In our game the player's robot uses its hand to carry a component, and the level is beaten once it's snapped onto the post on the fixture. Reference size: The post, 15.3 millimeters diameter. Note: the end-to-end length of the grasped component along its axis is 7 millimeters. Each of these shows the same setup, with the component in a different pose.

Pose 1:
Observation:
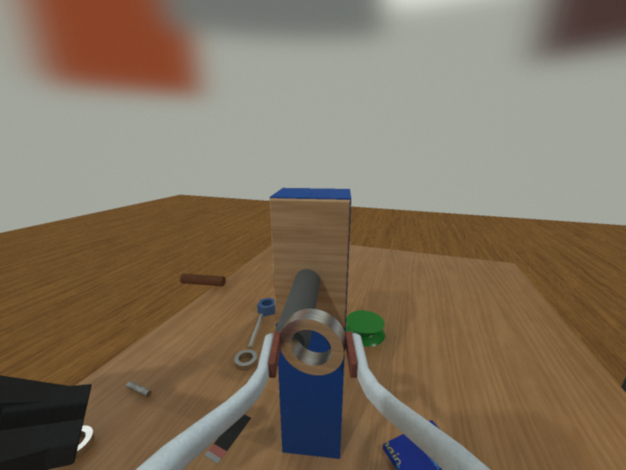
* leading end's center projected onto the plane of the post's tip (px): (315, 332)

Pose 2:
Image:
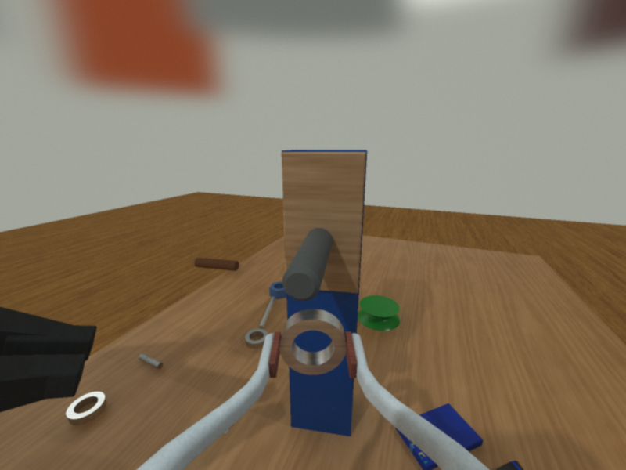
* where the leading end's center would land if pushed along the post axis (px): (314, 330)

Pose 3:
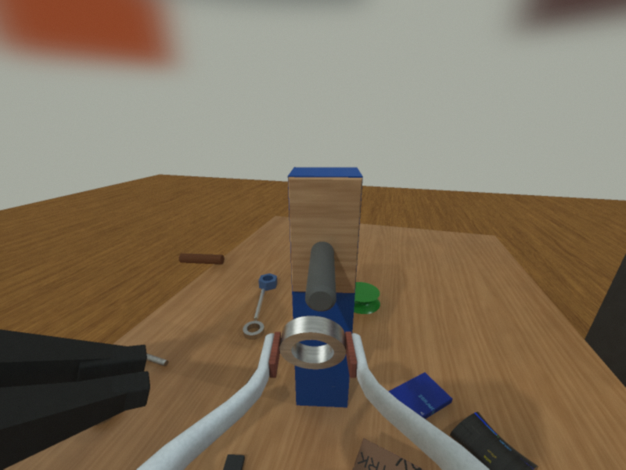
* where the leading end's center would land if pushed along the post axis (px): (315, 297)

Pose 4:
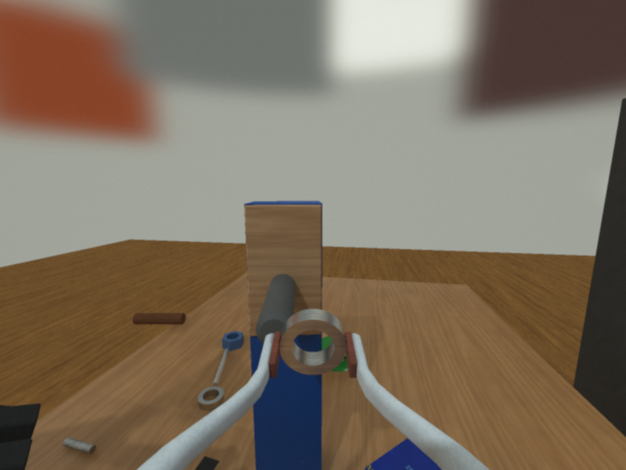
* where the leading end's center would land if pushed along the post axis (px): (312, 330)

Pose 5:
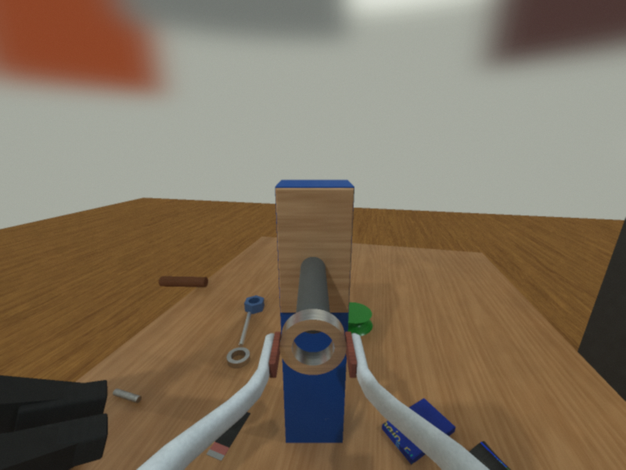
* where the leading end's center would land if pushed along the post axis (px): (312, 321)
